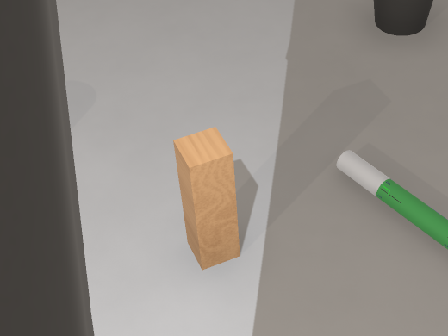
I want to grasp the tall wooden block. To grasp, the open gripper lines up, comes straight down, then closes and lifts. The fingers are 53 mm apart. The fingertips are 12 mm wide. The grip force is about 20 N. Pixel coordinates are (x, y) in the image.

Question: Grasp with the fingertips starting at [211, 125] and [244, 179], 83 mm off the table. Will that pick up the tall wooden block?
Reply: Yes
